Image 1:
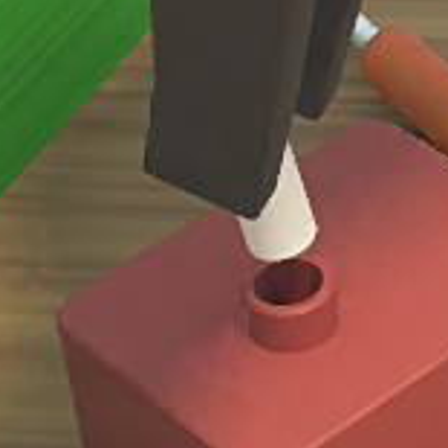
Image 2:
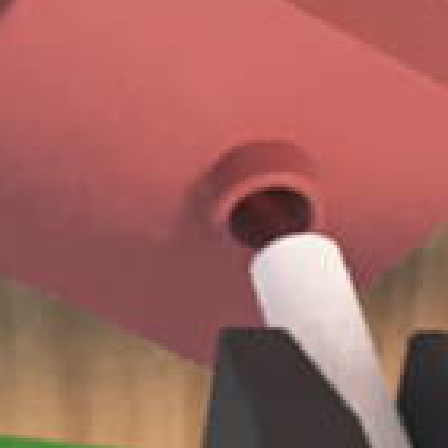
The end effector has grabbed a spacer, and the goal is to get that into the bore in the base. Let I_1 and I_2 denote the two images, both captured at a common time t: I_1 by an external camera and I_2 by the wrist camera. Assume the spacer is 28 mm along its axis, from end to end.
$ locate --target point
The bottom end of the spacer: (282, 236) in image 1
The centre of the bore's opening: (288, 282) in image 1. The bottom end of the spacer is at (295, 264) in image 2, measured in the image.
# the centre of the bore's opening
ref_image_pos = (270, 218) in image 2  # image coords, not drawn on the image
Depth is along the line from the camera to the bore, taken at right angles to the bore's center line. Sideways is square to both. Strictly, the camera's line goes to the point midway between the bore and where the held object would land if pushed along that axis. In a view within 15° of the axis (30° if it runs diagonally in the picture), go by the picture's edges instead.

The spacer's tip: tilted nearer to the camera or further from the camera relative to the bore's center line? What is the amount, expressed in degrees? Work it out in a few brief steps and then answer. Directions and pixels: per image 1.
If it were straight, the spacer would be seen about 52° from end-on
It's seen about 51° from end-on
Its tail end leans 52 - 51 = 1° nearer to the camera, so its tip points further from the camera
Answer: further, 1 degree
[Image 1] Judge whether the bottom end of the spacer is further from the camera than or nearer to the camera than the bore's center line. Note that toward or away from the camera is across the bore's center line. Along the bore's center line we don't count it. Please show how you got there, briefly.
Image 1: tip at (282, 236), bore at (288, 282)
Image 2: tip at (295, 264), bore at (270, 218)
Let g be the gap along the axis, d the offset away from image 1's camera, and s the offset to the right in image 1
s ≈ 0.1 mm
In image 1 it looks 5.3 mm out along the axis: 0.78 g + 0.63 d = 5.3
In image 2 it looks 1.0 mm across the axis (right is positive): -0.99 d - 0.1 s = 1.0
Solving: g = 7.6 mm, d = -1.0 mm
Answer: nearer
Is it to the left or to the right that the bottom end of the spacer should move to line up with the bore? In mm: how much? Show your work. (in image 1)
Tip at (282, 236), bore at (288, 282)
Gap along the axis ≈ 7.7 mm
Pushed straight in, it lands at (290, 287)
Its miss has a component of 1.0 px to the right
Scale that way ≈ 8.5 px/mm
Offset = 1.0 / 8.5 = 0.1 mm
Answer: left, 0.1 mm
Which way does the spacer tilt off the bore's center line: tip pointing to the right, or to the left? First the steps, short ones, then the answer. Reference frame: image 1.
Tip at (282, 236)
10 mm back along its center line: (260, 170)
If it were straight, that would be at (271, 166)
The difference has a component of 11.9 px to the left
At about 8.77 px/mm, that's 11.9 / 8.77 = 1.4 mm
Its tail end leans asin(1.4 / 10) = 8° that way, so its tip points to the right
Answer: right
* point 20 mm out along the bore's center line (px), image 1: (267, 145)
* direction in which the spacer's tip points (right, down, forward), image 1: [0.21, 0.83, 0.52]
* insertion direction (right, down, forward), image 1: [0.08, 0.86, 0.50]
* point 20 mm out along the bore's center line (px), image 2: (308, 356)
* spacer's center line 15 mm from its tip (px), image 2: (335, 385)
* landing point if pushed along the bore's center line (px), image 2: (281, 214)
